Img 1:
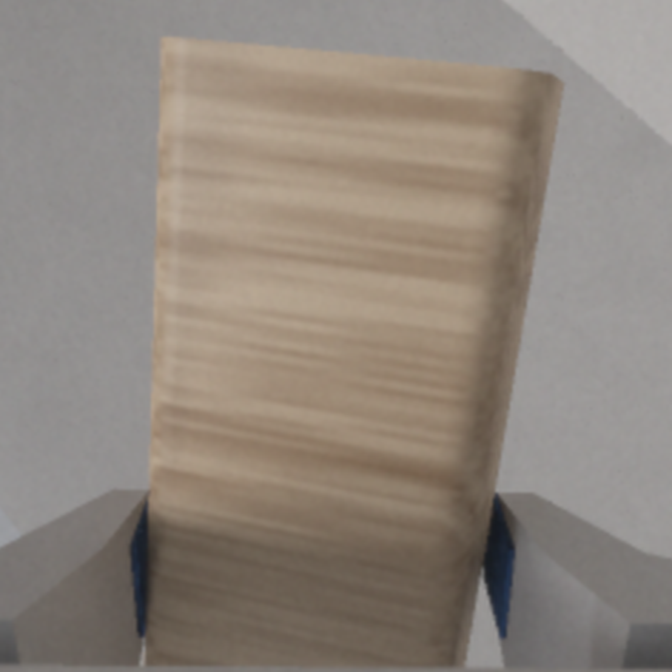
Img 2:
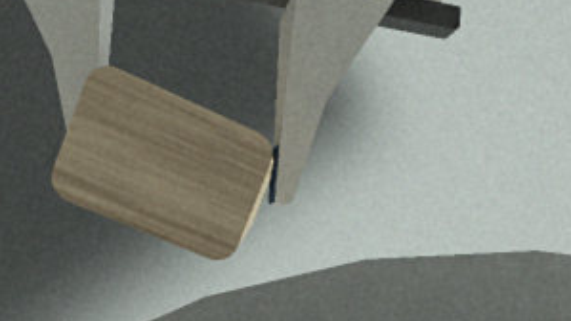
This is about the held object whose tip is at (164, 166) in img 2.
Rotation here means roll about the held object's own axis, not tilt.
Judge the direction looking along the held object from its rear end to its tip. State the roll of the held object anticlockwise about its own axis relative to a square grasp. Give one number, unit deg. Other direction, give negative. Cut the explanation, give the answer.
17
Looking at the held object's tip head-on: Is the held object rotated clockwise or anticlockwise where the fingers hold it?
clockwise
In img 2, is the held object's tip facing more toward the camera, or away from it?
toward
